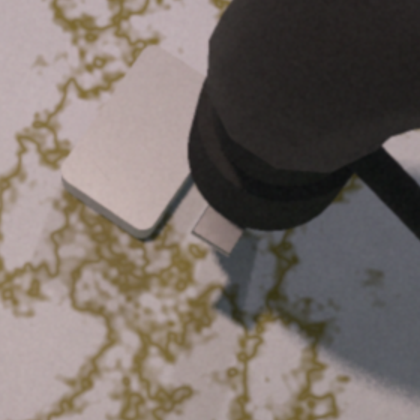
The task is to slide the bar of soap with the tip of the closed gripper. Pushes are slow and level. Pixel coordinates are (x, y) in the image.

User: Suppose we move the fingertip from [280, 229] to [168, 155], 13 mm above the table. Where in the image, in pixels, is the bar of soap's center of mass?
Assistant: [147, 141]

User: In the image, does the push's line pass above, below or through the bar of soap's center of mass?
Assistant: Through it

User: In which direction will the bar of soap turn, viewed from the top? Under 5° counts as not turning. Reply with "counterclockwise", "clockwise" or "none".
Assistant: none
